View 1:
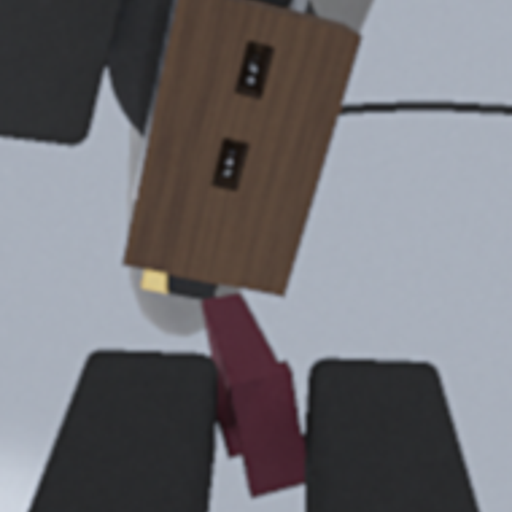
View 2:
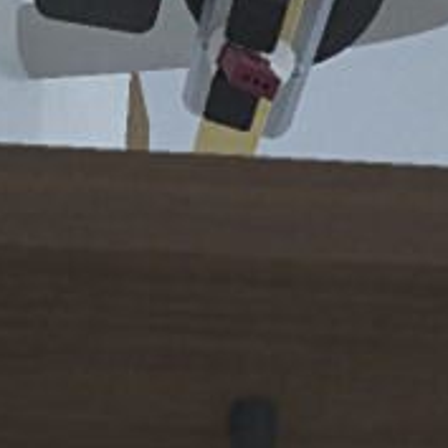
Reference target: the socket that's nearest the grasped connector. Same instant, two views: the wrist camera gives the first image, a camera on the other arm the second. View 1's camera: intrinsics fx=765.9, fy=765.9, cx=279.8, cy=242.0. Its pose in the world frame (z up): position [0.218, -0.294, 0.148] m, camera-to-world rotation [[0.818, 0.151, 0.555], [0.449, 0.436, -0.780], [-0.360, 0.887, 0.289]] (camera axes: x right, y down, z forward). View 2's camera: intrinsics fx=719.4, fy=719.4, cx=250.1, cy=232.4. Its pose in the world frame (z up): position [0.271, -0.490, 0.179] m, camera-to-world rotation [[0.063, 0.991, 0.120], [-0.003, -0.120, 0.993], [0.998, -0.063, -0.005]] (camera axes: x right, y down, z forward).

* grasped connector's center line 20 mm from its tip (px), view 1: (268, 429)
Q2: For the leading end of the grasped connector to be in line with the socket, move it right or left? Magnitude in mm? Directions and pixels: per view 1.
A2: right, 2.9 mm
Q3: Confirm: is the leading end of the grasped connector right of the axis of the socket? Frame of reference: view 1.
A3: no
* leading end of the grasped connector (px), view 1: (227, 334)
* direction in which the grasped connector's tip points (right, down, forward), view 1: [-0.23, -0.27, 0.93]
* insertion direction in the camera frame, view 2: [-0.01, 0.48, -0.88]
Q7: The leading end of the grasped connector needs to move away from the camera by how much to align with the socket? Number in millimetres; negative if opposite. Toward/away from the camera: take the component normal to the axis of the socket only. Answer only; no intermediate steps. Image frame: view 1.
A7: 1.2
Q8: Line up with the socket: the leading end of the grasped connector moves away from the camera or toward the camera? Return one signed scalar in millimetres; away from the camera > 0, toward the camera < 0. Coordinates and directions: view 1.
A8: 1.2
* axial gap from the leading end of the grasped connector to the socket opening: 64.8 mm
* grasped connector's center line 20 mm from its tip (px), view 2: (242, 62)
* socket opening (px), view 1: (230, 164)
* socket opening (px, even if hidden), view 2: (254, 289)
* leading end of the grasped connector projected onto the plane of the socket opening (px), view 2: (254, 264)
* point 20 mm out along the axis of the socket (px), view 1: (235, 200)
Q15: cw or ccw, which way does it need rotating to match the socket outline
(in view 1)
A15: cw
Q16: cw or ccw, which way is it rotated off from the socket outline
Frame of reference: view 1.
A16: ccw
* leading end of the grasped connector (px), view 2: (256, 82)
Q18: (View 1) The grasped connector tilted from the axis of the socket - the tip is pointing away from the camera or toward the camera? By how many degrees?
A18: away, 6 deg
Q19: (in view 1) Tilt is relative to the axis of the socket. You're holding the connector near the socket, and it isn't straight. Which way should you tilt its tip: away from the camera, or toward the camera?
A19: toward
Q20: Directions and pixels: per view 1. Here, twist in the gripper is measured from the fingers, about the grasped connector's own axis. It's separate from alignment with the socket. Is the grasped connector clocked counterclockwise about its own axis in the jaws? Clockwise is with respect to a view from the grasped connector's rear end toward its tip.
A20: yes
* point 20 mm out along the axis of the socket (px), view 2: (254, 206)
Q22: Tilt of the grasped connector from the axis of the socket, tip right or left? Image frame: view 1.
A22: left
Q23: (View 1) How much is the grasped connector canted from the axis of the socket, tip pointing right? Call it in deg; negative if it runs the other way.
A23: -8
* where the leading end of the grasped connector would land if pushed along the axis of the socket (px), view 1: (214, 160)
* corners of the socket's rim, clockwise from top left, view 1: (222, 136), (250, 143), (237, 192), (210, 186)
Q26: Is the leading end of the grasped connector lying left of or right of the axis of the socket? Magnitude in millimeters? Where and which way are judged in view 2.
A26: 0.0 mm
